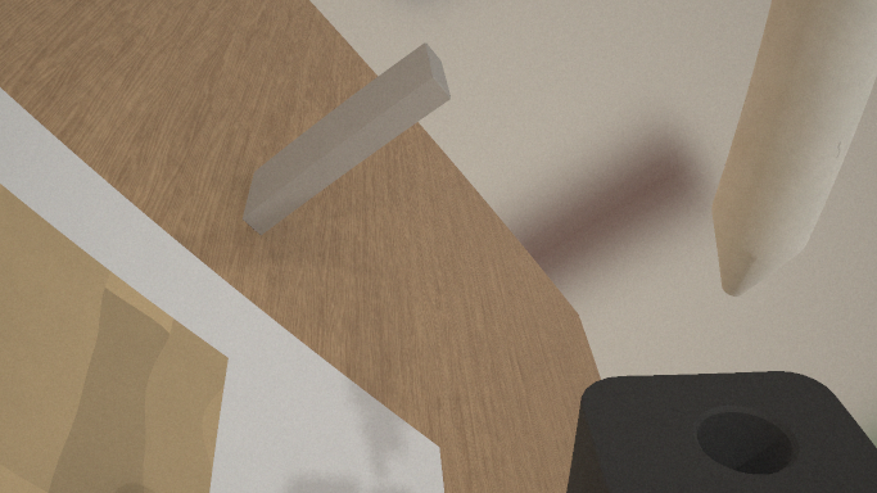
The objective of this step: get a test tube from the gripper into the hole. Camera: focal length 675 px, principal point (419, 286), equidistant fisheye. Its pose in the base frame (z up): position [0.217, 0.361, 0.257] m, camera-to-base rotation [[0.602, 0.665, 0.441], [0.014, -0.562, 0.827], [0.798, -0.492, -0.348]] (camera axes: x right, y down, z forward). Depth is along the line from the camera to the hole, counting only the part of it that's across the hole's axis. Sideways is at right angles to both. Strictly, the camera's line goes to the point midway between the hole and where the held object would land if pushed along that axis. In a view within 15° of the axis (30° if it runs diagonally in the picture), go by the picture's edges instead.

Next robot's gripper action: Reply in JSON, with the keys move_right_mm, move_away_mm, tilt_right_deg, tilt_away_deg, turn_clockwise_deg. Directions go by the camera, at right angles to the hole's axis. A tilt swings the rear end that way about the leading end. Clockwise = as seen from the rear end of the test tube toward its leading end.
{"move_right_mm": 4.7, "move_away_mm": -0.1, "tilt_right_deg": -10, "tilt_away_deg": 18, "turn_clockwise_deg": 0}
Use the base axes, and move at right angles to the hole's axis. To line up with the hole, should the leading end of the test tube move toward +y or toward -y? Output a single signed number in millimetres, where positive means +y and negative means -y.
-2
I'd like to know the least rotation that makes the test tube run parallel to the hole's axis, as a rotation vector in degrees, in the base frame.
[-12, 0, -16]
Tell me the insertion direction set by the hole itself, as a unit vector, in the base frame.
[0.79, -0.15, -0.59]
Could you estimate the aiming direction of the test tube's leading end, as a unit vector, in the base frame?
[0.79, 0.20, -0.58]
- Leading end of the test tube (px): (732, 287)
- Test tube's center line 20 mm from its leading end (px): (811, 81)
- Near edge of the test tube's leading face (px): (730, 295)
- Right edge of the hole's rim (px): (794, 450)
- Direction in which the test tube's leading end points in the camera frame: [0.01, 0.70, 0.72]
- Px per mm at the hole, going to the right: 10.2
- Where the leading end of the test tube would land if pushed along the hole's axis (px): (701, 424)
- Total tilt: 20°
